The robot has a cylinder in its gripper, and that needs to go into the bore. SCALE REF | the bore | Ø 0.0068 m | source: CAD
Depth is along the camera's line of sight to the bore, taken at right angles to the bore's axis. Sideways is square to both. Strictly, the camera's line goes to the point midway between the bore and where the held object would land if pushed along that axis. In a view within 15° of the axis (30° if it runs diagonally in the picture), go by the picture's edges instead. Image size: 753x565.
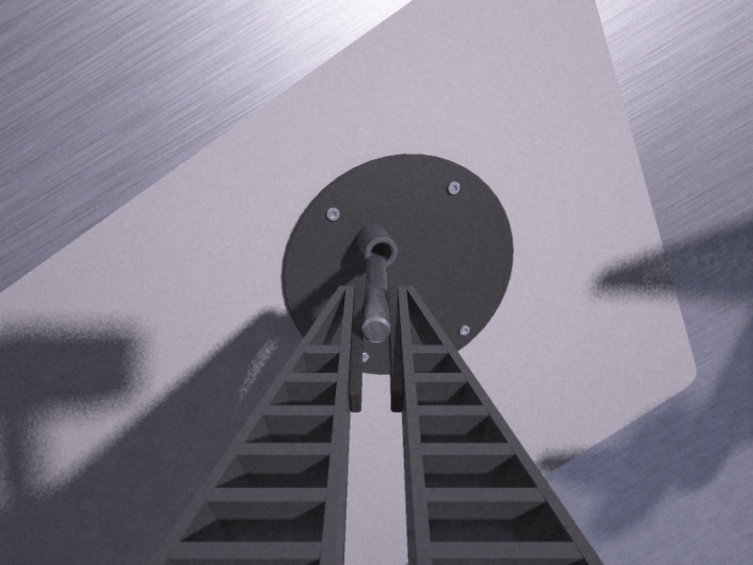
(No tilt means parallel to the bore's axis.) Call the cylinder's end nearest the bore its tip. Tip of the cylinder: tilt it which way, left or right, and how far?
8° to the left
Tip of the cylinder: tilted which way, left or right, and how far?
8° to the right
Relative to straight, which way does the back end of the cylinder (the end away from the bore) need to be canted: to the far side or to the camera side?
Far side
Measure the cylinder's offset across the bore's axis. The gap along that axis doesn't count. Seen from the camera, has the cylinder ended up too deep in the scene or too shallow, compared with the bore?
Too deep
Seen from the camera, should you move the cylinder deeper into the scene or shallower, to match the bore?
Shallower
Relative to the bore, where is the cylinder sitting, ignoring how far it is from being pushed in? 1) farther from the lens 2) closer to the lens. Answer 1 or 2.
1
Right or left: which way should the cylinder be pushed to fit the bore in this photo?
It should be pushed to the right.
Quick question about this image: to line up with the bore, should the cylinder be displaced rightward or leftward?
It should be displaced rightward.
